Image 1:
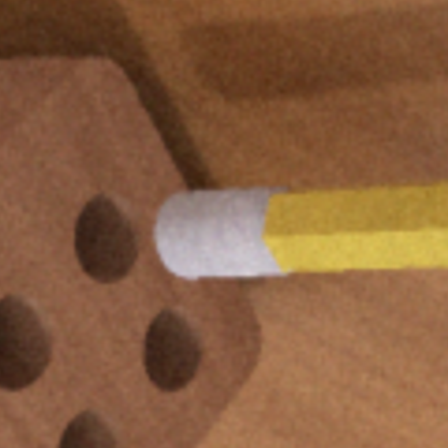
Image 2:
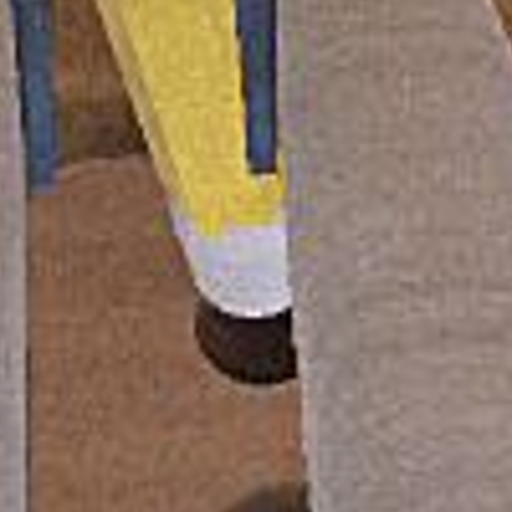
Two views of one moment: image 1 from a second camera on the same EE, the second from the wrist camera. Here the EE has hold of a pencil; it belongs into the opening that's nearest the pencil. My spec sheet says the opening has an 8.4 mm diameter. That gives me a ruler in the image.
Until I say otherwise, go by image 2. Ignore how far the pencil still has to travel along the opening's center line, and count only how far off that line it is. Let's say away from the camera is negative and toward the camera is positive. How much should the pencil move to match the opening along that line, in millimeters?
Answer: +0.7 mm
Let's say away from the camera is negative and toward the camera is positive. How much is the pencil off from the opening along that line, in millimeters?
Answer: -0.7 mm
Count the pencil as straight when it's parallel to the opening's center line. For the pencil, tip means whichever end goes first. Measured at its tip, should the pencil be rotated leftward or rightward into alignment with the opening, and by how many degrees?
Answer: Leftward, 4.2°
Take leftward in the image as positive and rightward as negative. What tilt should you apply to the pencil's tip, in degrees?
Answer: 4.2°
